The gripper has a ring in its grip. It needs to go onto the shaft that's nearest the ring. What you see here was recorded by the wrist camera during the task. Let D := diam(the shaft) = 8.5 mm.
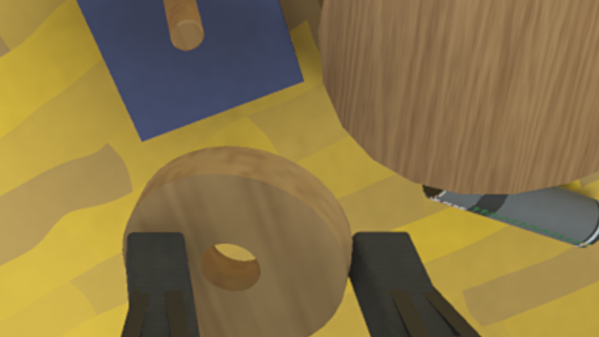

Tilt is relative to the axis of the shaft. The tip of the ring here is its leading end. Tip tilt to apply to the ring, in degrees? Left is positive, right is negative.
+19°
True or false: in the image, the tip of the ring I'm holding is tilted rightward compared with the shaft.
True
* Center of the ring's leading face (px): x=239, y=237
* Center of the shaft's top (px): x=187, y=36
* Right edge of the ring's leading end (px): x=351, y=234
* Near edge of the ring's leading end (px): x=221, y=145
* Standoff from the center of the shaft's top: 8.44 cm
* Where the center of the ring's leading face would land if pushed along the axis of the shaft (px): x=192, y=34
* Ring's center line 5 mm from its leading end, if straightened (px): x=243, y=254
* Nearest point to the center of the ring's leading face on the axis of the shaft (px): x=233, y=239
